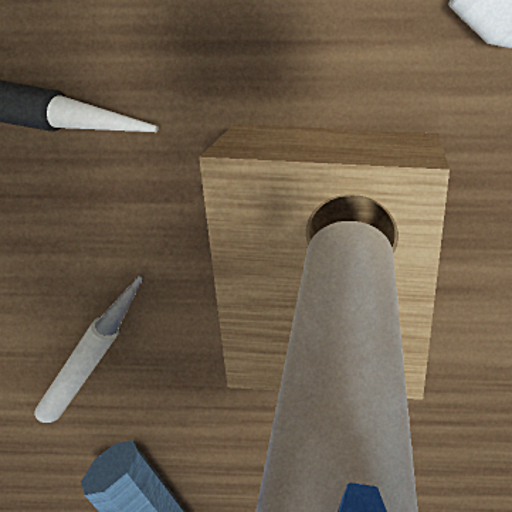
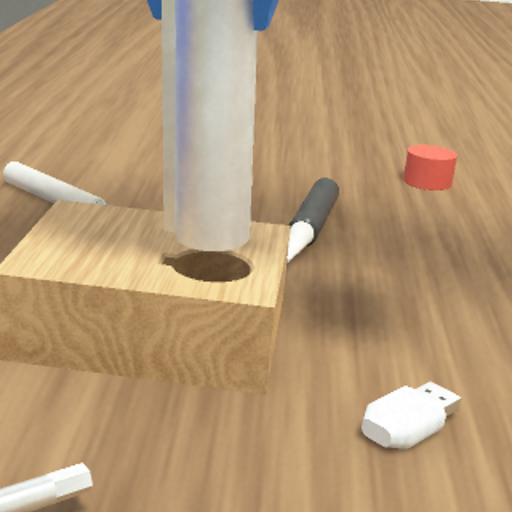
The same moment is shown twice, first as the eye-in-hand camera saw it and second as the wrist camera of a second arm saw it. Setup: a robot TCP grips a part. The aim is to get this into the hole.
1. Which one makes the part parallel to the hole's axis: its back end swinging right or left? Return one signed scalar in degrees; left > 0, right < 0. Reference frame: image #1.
3

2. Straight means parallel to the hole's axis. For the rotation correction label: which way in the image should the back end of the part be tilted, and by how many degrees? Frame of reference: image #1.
Left, 3°

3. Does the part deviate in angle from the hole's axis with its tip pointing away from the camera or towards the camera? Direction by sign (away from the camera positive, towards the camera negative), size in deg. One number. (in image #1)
-2

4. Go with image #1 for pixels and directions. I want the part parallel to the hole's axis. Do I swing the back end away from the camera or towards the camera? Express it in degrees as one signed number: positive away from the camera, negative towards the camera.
-2

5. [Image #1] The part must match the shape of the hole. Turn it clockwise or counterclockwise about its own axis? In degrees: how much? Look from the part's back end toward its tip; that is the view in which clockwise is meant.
counterclockwise, 13°

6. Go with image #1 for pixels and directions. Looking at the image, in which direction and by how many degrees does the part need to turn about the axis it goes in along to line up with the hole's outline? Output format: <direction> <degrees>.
counterclockwise 13
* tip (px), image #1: x=350, y=258
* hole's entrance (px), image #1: x=351, y=236
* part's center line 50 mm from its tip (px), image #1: x=341, y=430
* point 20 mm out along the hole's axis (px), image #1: x=345, y=277
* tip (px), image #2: x=212, y=235
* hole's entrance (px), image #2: x=212, y=264
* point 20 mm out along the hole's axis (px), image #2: x=216, y=207
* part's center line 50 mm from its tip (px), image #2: x=215, y=82
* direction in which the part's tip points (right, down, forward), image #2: [-0.02, 0.87, 0.48]
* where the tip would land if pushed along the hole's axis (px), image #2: x=210, y=264
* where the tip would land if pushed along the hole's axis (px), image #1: x=352, y=237
